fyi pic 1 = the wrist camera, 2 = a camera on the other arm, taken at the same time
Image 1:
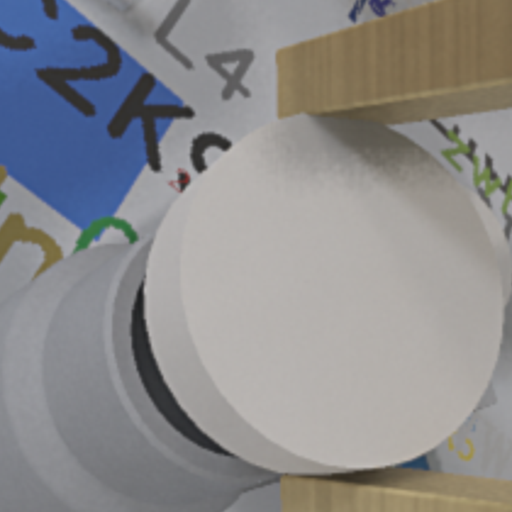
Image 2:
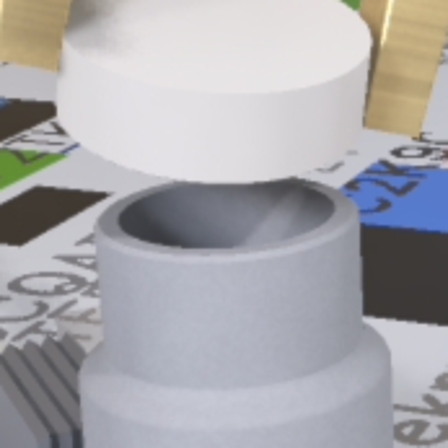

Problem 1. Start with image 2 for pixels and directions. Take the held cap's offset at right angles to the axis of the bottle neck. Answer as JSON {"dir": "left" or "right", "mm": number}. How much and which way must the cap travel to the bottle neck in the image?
{"dir": "right", "mm": 1}

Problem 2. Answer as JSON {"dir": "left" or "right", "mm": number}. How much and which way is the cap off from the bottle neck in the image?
{"dir": "left", "mm": 1}

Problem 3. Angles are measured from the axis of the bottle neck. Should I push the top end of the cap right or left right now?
Left

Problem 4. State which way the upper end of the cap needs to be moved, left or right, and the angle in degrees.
Left, 7 degrees

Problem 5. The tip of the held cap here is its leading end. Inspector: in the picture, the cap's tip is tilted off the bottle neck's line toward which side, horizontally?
Left

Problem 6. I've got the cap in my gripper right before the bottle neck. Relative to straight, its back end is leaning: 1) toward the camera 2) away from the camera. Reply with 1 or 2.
1

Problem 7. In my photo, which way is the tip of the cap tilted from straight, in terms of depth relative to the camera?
Away from the camera

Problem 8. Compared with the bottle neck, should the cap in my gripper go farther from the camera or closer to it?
It should go closer to the camera.

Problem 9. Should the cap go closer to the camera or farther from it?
Closer

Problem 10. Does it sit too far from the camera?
Yes.
